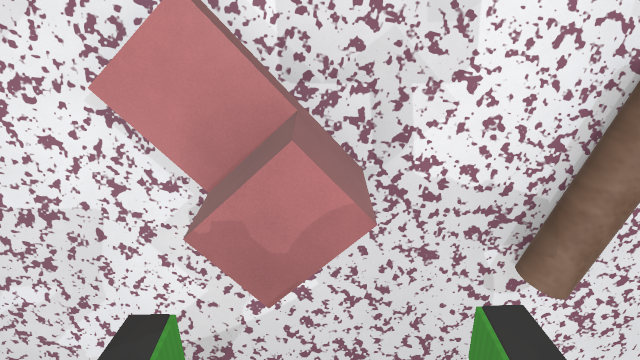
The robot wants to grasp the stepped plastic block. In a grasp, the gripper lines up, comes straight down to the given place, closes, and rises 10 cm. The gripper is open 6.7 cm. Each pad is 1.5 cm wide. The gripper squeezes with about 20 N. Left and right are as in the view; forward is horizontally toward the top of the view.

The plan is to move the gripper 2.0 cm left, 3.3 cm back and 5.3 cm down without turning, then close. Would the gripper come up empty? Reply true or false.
true

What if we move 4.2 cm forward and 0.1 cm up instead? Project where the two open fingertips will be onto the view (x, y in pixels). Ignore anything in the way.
(150, 175) and (505, 165)

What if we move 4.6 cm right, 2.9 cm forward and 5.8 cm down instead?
(361, 141) and (563, 135)
